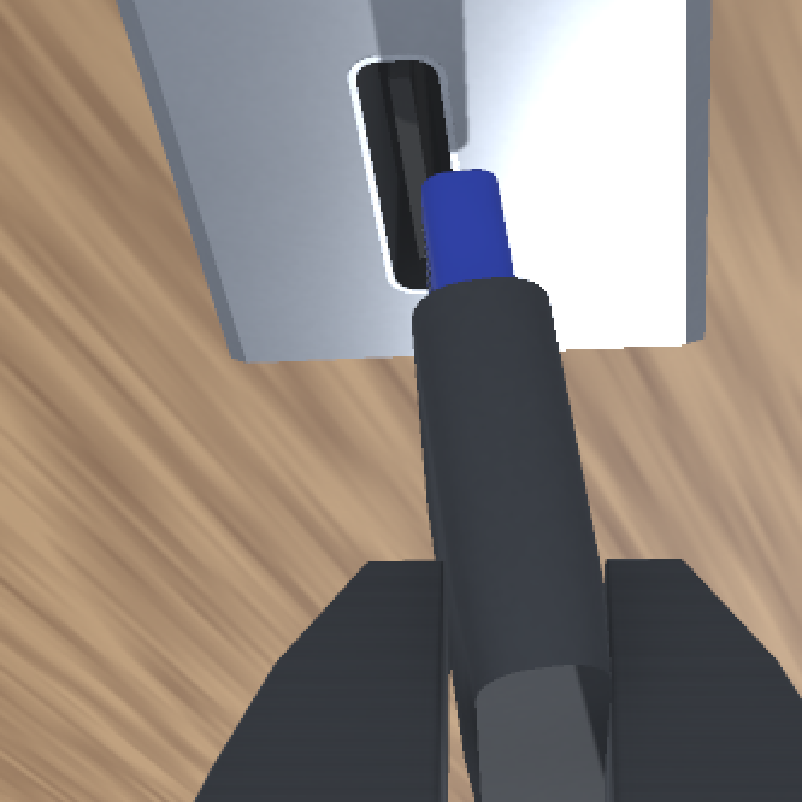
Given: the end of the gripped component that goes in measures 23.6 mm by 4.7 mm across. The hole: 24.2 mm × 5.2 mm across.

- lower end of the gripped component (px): (463, 286)
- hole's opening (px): (414, 182)
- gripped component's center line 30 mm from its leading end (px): (532, 698)
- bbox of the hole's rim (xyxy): [357, 60, 466, 289]
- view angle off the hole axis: 52°
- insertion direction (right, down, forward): [0.00, -0.88, 0.48]
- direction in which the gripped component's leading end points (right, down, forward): [-0.14, -0.86, 0.49]
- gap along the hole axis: 9 mm
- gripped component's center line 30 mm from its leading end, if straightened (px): (460, 707)
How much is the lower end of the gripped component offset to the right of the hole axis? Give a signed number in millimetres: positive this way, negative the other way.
3
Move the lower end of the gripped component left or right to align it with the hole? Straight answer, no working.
left
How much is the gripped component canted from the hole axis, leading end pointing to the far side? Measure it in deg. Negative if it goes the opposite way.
1
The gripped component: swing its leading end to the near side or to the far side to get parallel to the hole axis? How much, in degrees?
near side, 1°
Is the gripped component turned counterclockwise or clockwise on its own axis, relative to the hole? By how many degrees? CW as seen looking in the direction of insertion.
clockwise, 3°
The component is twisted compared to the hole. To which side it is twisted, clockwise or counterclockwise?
Clockwise
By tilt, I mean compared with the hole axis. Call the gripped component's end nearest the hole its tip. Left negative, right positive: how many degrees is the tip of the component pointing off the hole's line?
-8°
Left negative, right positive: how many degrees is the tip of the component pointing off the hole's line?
-8°
